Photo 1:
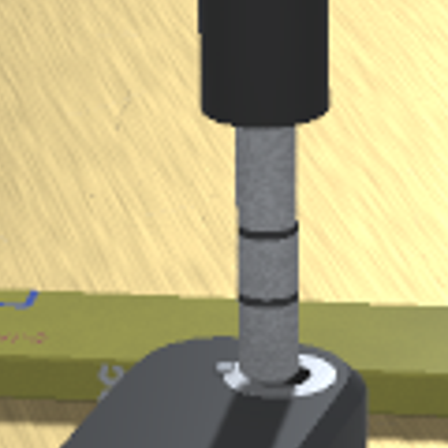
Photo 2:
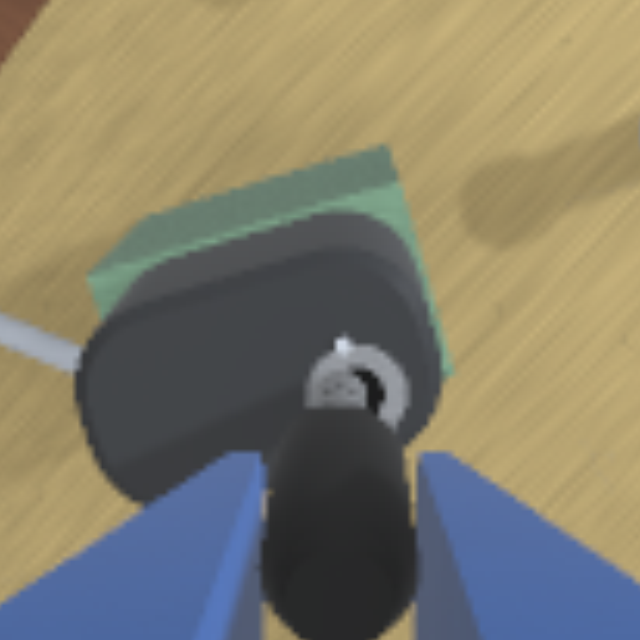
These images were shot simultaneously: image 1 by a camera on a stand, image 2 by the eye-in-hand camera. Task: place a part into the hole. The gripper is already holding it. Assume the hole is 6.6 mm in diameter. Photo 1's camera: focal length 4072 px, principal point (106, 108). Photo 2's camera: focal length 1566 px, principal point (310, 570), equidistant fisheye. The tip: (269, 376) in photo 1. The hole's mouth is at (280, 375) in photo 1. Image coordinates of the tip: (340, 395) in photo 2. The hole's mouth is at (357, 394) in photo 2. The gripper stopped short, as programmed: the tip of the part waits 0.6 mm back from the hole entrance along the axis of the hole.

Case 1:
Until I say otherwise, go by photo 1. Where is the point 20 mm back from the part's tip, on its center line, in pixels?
(266, 198)
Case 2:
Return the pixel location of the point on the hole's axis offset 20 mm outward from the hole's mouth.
(276, 197)
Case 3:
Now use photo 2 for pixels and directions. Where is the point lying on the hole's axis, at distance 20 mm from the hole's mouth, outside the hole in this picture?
(358, 439)
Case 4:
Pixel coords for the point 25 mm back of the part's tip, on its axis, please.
(340, 454)
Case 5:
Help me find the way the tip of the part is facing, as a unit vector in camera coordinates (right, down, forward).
[0.02, -0.35, 0.94]
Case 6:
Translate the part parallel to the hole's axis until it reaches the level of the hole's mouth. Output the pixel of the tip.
(340, 394)
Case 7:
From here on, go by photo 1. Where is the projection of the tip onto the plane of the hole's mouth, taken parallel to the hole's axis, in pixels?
(269, 381)
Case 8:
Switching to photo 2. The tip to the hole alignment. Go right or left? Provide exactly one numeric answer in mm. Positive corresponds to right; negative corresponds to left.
2
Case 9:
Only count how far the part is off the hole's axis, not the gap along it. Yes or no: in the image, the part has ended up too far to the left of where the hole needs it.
Yes
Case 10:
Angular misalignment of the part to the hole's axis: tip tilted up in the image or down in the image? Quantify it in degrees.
0°
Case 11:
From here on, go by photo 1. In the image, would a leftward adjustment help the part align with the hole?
No
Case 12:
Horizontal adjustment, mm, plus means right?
1 mm
